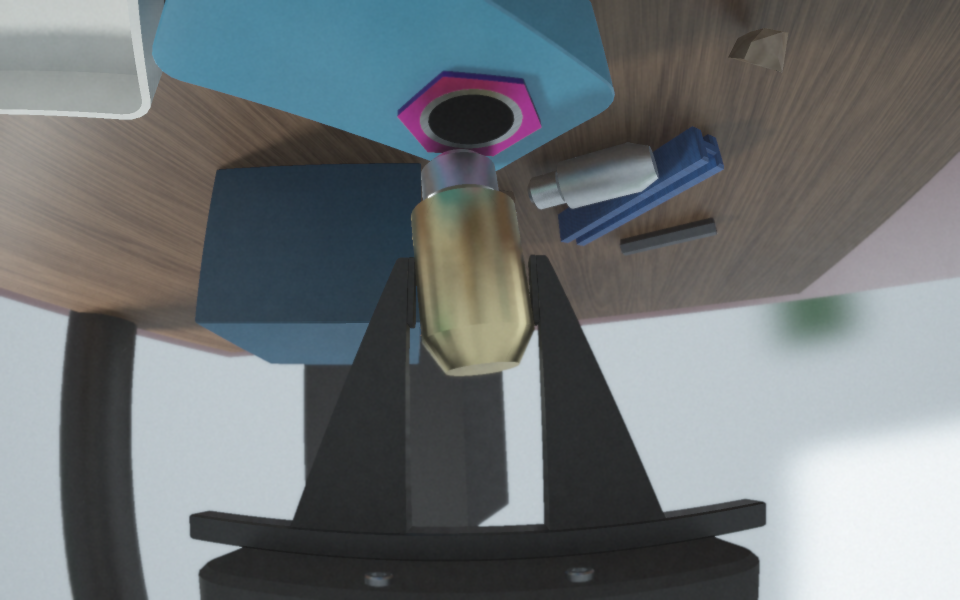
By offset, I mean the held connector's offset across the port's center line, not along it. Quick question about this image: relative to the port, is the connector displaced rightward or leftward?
It's displaced leftward.
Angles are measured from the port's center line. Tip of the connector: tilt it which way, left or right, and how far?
5° to the right
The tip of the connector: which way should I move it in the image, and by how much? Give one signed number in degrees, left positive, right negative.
-5°
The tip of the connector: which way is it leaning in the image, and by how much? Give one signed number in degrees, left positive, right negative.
5°
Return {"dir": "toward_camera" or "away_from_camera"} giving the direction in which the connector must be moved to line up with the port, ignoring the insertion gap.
{"dir": "toward_camera"}
